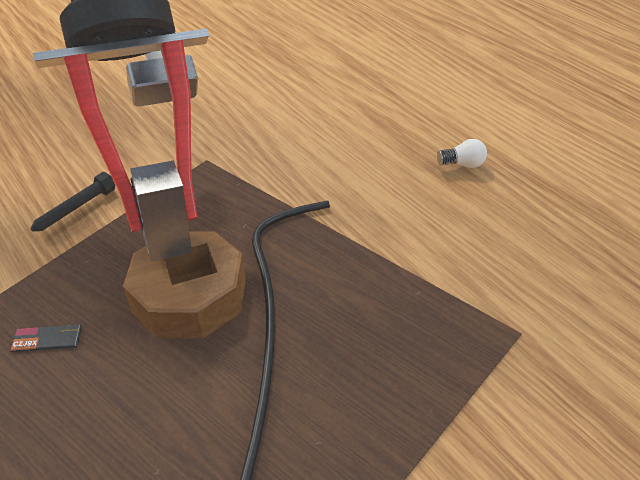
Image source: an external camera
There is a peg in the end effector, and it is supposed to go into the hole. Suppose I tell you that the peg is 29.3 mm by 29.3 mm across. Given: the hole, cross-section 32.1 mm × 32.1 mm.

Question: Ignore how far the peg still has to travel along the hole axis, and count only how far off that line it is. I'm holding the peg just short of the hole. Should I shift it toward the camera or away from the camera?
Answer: I should shift it toward the camera.
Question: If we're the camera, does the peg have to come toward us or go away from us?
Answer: toward us
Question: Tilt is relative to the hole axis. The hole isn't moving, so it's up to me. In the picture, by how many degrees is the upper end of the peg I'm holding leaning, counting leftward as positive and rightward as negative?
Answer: -3.1°
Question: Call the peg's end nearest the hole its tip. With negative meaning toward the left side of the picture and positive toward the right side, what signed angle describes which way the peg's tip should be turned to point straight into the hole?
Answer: +3.1°
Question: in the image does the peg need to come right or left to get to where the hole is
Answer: right
